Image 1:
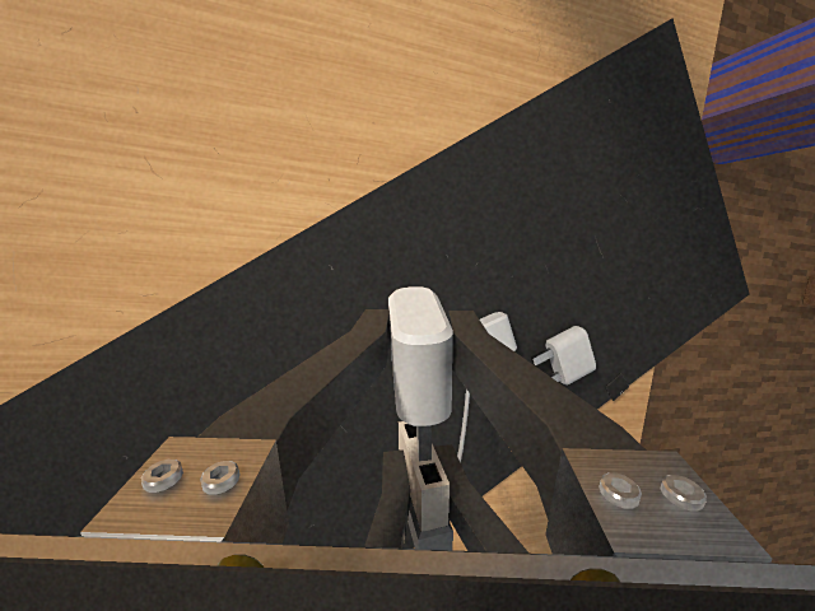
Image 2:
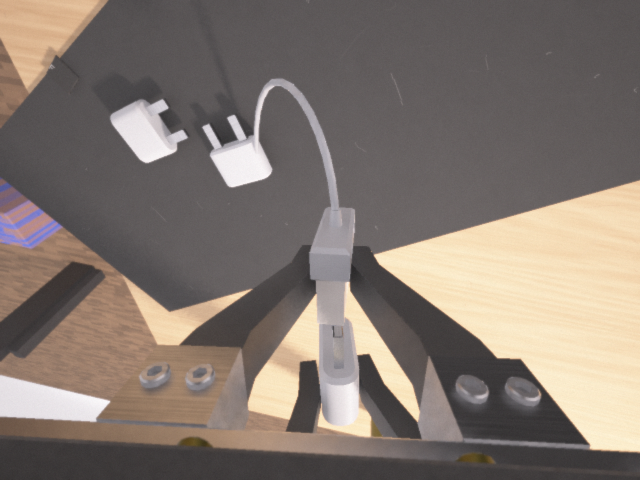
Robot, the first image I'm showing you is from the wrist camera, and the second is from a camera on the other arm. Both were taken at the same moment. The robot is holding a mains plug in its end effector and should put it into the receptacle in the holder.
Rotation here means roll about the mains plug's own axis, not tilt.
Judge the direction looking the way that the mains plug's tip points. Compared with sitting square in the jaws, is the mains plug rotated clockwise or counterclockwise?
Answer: counterclockwise
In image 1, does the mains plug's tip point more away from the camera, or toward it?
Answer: away
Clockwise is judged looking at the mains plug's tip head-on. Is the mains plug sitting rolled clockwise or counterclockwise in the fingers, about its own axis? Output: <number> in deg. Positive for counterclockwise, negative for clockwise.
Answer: -7
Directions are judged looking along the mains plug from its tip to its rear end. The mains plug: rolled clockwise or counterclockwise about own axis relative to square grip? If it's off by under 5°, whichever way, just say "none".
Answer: clockwise
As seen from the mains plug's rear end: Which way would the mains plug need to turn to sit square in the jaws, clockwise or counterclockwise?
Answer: clockwise
